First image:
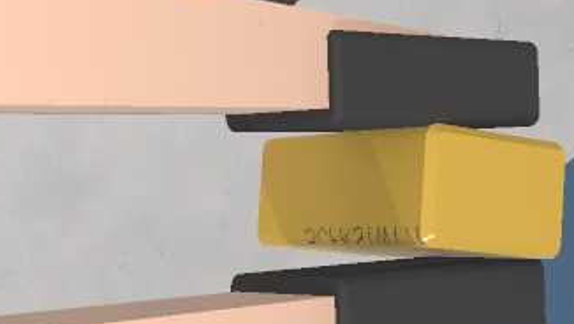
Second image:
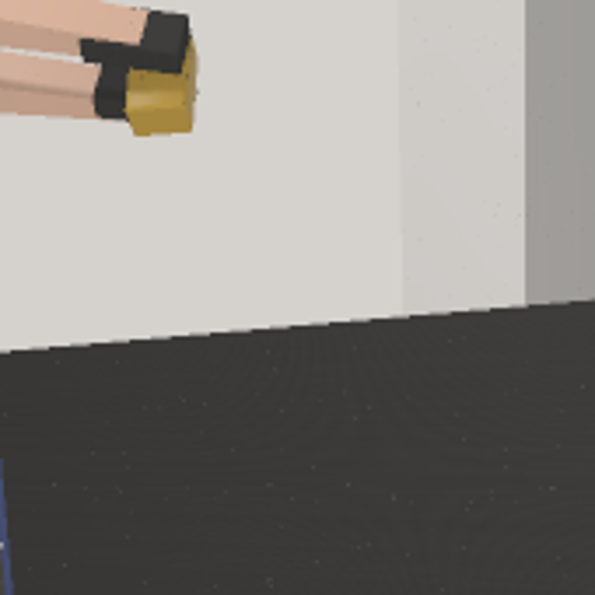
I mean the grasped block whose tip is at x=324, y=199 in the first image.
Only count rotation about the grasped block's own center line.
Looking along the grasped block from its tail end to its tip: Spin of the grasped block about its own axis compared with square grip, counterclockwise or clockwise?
clockwise
